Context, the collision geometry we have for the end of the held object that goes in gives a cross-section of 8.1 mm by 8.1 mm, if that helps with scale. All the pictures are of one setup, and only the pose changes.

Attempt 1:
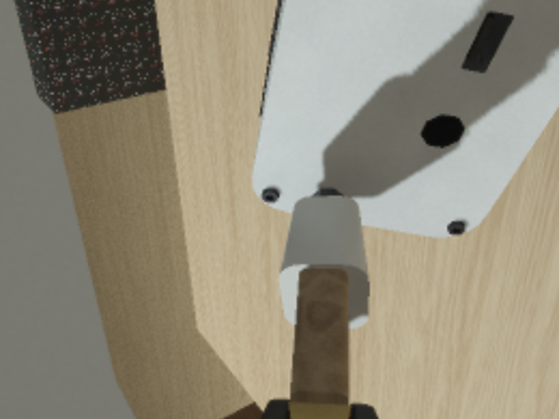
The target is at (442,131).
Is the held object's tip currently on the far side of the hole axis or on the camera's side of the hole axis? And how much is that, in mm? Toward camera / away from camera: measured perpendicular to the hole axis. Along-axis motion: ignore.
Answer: 16.4 mm to the far side

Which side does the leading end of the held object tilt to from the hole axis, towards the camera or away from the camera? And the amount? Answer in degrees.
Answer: 2 degrees away

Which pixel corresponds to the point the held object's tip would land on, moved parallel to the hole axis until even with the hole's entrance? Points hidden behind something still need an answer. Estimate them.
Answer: (327,193)

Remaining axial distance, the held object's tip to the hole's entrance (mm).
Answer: 2.2 mm

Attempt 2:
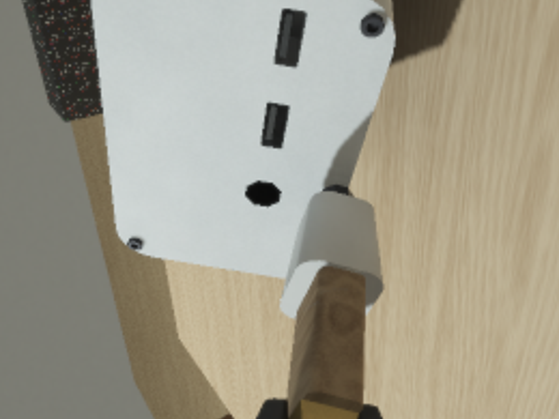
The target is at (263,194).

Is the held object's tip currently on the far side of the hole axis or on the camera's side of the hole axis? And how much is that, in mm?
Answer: 2.7 mm to the camera's side

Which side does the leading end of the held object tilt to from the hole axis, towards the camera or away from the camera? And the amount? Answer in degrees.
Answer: 0 degrees

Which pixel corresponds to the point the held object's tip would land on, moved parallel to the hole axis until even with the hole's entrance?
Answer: (336,193)

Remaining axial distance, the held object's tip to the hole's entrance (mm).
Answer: 1.0 mm

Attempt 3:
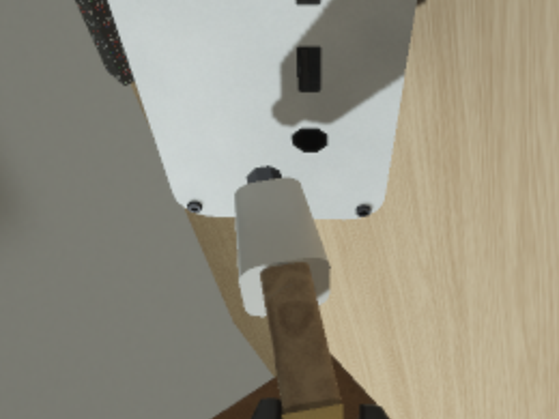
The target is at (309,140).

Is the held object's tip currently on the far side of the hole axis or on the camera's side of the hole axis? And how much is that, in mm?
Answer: 1.7 mm to the far side

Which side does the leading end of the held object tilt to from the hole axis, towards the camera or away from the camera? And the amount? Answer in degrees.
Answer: 1 degree away

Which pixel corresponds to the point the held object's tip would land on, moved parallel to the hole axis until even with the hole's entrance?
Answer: (267,141)

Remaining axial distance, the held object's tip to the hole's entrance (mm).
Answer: 11.4 mm

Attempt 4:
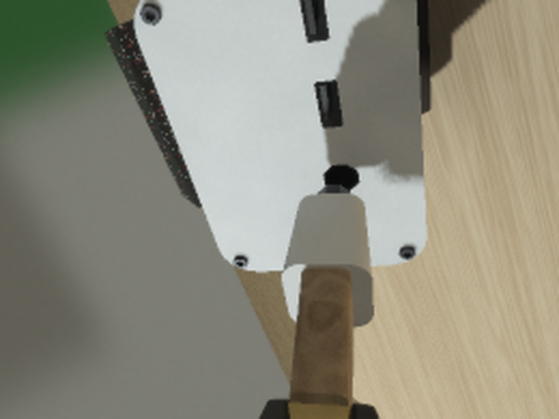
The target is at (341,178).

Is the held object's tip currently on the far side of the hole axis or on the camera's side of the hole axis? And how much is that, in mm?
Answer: 0.1 mm to the far side

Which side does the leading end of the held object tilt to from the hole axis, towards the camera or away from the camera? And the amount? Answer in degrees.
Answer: 3 degrees towards

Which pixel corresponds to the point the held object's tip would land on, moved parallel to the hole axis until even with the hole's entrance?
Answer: (335,178)

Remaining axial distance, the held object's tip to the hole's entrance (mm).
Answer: 7.0 mm

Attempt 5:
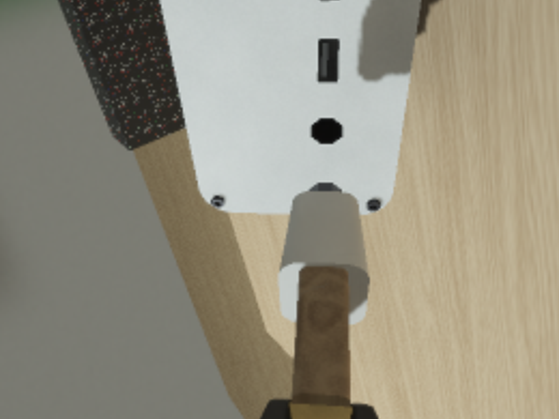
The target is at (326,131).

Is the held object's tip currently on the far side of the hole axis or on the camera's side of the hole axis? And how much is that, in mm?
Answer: 0.0 mm

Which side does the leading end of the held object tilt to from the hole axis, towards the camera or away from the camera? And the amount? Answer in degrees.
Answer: 0 degrees

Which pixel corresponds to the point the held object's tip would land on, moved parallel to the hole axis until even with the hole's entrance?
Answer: (326,131)

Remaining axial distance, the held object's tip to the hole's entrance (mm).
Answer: 24.3 mm

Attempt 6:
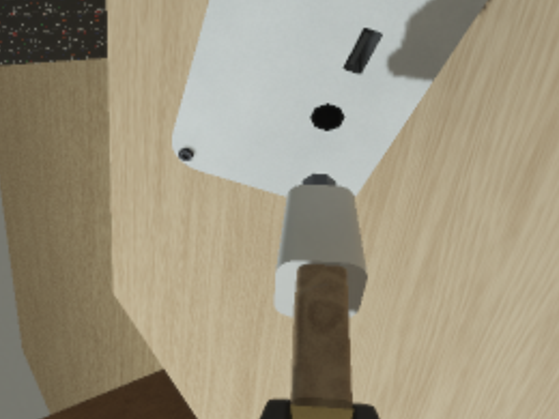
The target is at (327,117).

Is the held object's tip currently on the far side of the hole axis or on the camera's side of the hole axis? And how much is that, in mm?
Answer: 0.7 mm to the camera's side

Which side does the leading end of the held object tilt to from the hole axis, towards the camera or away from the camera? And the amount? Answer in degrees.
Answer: 3 degrees towards

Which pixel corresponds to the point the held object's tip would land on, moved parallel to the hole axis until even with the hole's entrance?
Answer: (321,115)

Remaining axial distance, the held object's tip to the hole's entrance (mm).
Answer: 27.4 mm

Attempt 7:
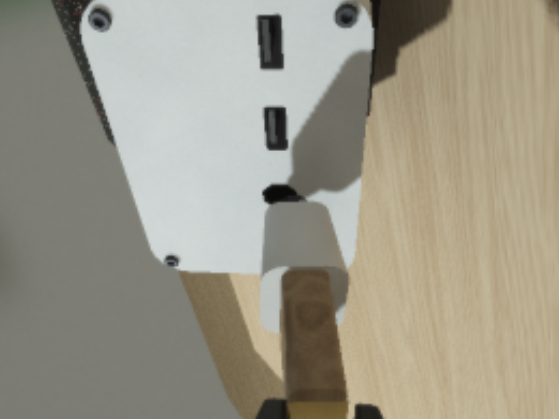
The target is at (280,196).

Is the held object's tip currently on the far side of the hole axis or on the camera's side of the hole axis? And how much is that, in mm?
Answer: 0.6 mm to the camera's side

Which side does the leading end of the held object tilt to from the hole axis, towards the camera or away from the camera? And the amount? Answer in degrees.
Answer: 5 degrees away

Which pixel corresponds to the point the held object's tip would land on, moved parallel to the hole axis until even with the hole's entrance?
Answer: (294,195)

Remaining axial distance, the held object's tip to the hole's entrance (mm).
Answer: 3.8 mm

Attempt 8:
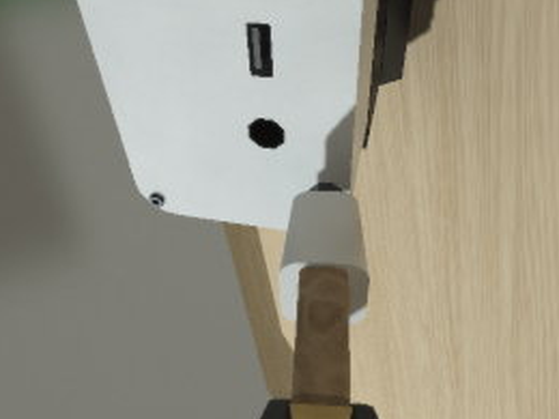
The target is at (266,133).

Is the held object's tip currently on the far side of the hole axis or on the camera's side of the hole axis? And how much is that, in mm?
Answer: 11.1 mm to the far side

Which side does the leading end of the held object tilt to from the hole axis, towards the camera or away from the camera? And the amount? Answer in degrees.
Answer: 2 degrees away

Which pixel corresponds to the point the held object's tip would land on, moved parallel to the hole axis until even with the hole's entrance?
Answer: (326,187)

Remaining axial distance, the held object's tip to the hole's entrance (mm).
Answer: 2.2 mm
